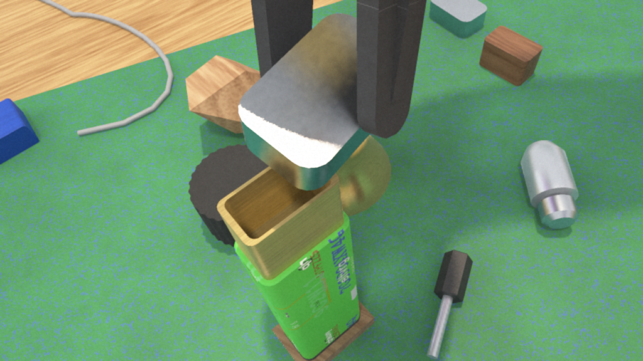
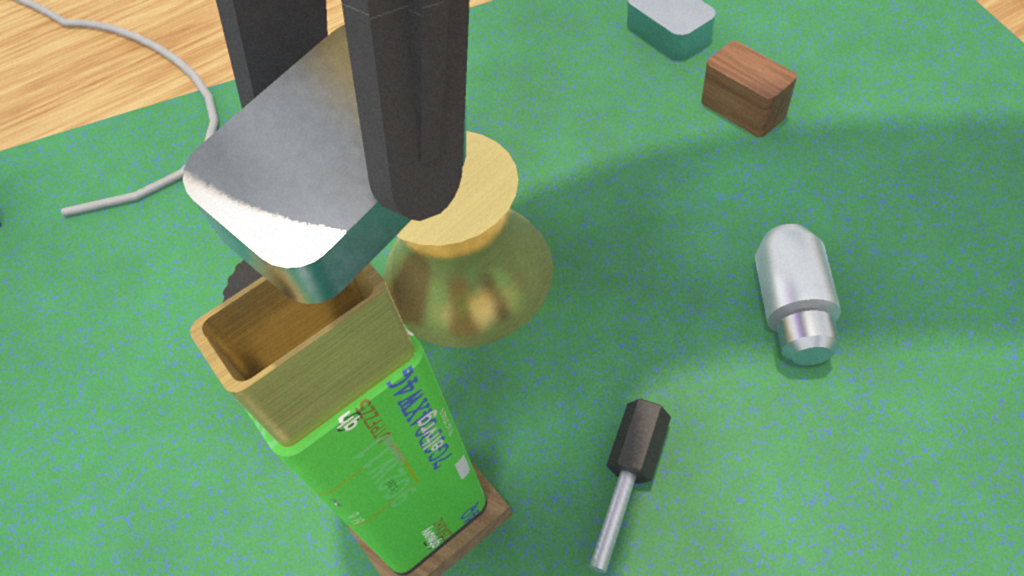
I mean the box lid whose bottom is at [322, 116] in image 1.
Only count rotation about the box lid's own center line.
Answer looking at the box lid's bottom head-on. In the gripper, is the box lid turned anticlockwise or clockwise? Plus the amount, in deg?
Anticlockwise, 2°
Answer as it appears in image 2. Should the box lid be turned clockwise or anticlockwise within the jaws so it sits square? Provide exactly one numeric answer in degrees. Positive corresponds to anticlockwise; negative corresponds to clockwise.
+2
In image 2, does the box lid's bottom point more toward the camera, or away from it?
Away
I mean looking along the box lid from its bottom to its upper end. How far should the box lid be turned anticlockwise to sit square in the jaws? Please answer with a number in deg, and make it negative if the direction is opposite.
-2
